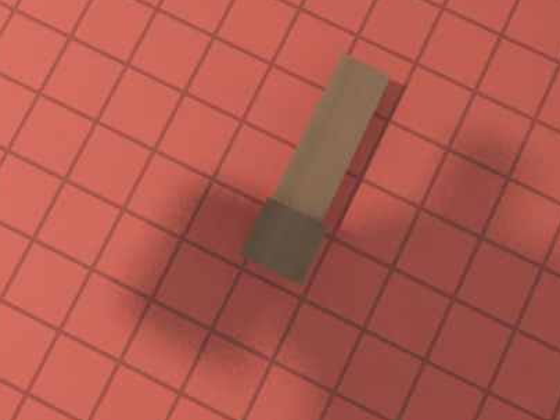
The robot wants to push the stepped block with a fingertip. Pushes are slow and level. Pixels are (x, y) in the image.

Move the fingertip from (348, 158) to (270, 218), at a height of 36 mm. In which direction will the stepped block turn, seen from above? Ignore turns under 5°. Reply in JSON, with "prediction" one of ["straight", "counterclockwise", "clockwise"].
{"prediction": "straight"}
